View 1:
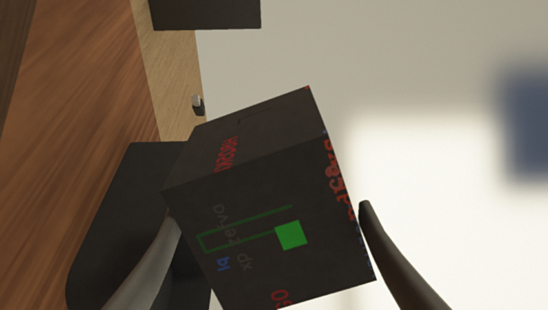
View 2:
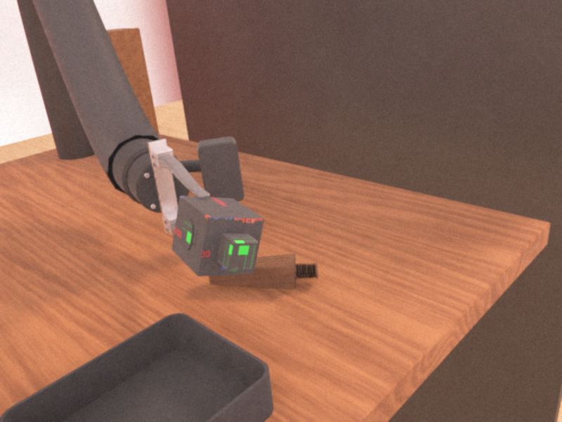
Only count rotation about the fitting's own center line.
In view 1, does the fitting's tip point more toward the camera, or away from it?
Away
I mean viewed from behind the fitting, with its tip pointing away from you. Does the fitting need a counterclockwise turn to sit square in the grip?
No
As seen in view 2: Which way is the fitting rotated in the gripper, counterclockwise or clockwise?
Clockwise
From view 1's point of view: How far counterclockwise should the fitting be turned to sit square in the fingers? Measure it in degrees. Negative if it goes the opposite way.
-19
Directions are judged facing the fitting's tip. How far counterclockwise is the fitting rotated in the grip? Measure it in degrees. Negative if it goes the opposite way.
-19
